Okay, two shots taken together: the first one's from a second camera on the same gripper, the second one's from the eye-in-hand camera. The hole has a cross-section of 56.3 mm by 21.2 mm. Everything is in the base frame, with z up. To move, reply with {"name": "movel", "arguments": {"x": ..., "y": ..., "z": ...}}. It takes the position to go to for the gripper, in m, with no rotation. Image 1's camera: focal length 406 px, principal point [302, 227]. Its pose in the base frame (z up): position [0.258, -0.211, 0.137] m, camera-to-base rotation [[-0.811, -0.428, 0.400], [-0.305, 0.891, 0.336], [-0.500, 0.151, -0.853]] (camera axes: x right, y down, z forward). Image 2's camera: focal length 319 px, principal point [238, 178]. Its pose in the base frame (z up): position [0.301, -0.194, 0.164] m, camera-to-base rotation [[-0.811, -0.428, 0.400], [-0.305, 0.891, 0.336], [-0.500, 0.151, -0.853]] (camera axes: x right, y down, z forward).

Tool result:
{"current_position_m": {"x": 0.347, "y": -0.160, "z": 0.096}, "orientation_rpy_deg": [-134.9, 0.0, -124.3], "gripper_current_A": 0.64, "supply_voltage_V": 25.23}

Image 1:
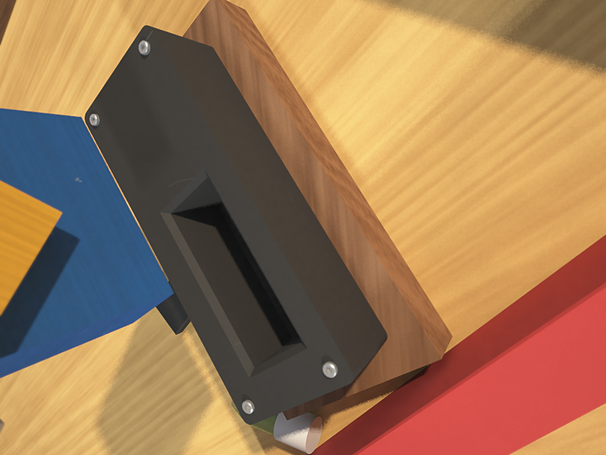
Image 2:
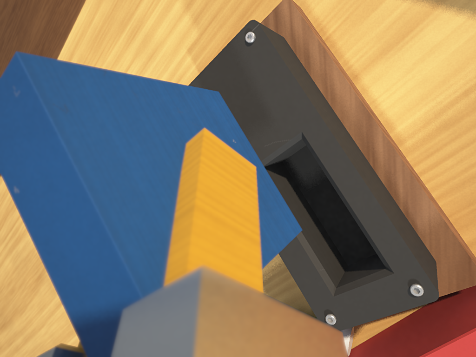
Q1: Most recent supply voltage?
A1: 25.23 V

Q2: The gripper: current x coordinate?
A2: 0.347
